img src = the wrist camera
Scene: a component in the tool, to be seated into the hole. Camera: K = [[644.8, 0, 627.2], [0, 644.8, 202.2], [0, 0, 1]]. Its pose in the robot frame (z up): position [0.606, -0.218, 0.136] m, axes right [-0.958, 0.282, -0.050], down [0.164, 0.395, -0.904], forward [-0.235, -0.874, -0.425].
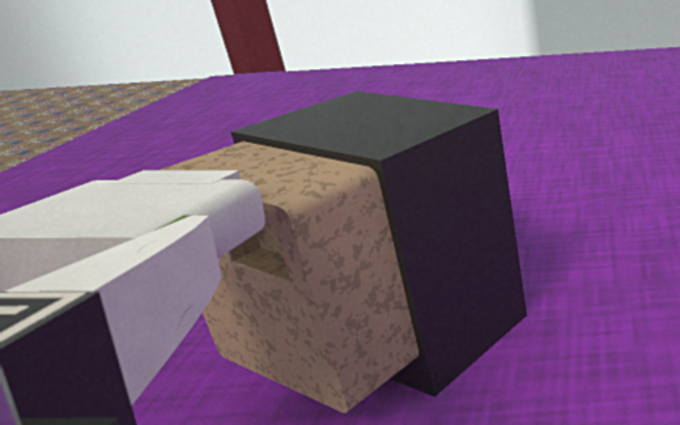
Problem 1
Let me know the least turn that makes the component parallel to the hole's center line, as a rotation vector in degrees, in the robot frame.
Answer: [-5, 5, -30]
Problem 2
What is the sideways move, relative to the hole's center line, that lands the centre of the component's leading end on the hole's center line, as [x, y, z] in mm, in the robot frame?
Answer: [0.0, 0.0, -17.0]
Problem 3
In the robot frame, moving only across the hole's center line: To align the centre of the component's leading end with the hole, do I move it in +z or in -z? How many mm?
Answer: -z, 17.0 mm
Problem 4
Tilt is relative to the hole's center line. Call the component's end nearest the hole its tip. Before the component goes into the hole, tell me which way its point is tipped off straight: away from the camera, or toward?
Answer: Away
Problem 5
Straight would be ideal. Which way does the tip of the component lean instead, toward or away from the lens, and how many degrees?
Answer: Away from the lens, 30°
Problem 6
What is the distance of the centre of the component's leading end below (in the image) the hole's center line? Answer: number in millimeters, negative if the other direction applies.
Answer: -15.7
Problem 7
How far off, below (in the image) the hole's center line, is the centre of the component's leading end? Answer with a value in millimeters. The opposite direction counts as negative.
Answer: -15.7
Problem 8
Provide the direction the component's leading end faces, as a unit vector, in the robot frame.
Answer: [-0.26, -0.96, -0.12]
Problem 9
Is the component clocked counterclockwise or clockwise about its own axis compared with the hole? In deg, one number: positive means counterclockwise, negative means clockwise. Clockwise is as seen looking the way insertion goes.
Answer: -1
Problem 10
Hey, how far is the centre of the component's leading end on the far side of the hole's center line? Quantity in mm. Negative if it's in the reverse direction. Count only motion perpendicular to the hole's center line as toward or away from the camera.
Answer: -6.6
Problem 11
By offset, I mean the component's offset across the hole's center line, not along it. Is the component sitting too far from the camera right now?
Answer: No
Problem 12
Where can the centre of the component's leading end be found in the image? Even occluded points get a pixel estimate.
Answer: x=199, y=195
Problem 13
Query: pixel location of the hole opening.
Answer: x=251, y=245
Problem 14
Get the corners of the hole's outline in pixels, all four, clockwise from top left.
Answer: x=212, y=209, x=273, y=226, x=290, y=282, x=231, y=261
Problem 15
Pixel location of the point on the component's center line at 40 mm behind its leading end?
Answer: x=58, y=264
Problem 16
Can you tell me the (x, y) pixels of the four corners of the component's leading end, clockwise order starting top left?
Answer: x=148, y=170, x=239, y=170, x=248, y=219, x=160, y=219
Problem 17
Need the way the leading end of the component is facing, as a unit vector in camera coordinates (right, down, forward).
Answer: [-0.02, -0.31, 0.95]
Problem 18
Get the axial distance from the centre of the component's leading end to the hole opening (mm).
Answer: 7.4 mm
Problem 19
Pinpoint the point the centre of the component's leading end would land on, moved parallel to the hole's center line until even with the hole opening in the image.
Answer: x=230, y=183
